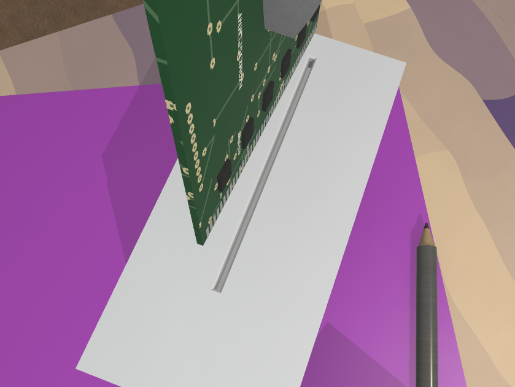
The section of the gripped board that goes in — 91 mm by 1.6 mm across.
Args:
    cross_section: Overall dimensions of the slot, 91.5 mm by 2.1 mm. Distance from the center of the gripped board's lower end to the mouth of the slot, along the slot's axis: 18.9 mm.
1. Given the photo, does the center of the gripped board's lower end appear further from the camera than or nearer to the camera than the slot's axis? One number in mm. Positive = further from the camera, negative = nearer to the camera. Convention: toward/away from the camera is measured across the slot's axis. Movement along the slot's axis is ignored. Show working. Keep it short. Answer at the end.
Bottom at [267, 118], slot at [268, 162]
Gap along the axis ≈ 18.9 mm
Pushed straight in, it lands at [267, 149]
Its miss has a component of 13.2 px further from the camera
Scale that way ≈ 2.67 px/mm
Offset = 13.2 / 2.67 = 4.9 mm
Answer: 4.9
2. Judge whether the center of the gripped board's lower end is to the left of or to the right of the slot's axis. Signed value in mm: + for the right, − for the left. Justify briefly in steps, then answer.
Bottom at [267, 118], slot at [268, 162]
Gap along the axis ≈ 18.9 mm
Pushed straight in, it lands at [267, 149]
Its miss has a component of 1.3 px to the left
Scale that way ≈ 2.95 px/mm
Offset = 1.3 / 2.95 = 0.4 mm
Answer: -0.4
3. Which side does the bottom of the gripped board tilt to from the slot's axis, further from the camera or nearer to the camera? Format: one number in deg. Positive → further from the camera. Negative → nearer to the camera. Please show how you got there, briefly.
Bottom at [267, 118]
20 mm back along its center line: [270, 61]
If it were straight, that would be at [266, 73]
The difference has a component of 13.8 px further from the camera
At about 3.36 px/mm, that's 13.8 / 3.36 = 4.1 mm
Its top leans asin(4.1 / 20) = 12° that way, so its bottom points nearer to the camera
Answer: -12
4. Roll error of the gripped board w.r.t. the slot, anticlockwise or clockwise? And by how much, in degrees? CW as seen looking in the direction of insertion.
clockwise, 1 degree
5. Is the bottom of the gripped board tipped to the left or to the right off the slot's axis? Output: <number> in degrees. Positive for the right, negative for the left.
-3
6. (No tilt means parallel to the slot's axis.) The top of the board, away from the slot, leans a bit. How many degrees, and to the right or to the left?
3° to the right
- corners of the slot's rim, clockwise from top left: [308, 60], [313, 61], [222, 285], [215, 282]
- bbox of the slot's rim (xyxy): [215, 60, 313, 285]
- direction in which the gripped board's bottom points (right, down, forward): [-0.08, 0.47, 0.88]
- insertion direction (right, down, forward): [-0.03, 0.28, 0.96]
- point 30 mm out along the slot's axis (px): [268, 111]
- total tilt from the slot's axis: 12 degrees
